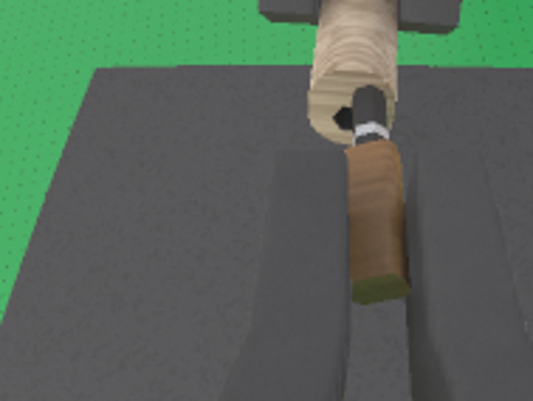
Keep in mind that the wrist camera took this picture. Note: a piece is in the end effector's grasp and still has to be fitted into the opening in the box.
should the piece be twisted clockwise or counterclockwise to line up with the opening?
clockwise

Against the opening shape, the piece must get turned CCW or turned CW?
CW

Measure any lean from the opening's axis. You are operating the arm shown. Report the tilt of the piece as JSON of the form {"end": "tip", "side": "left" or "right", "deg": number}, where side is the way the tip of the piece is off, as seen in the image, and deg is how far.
{"end": "tip", "side": "left", "deg": 4.8}

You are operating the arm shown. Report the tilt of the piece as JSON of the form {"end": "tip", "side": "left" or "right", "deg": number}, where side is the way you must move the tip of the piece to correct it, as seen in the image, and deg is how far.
{"end": "tip", "side": "right", "deg": 4.8}

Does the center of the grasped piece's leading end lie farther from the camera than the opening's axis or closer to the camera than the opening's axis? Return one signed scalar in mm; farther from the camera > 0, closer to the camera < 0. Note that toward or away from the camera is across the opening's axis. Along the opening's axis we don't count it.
-6

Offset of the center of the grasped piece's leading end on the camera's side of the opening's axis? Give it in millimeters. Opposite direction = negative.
6

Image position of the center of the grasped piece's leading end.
(368,96)

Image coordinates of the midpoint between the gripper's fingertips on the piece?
(375,196)

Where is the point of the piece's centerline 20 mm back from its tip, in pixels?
(373,194)

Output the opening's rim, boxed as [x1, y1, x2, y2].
[334, 107, 368, 130]

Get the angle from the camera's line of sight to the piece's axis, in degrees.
45.2

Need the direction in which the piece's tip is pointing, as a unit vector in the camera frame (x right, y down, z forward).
[0.01, -0.79, 0.61]

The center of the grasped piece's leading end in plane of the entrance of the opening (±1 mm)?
yes

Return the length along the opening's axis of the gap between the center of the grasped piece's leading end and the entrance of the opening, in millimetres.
0

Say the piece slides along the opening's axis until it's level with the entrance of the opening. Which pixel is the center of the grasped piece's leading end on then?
(368,94)

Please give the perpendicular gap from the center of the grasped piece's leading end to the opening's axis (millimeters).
6
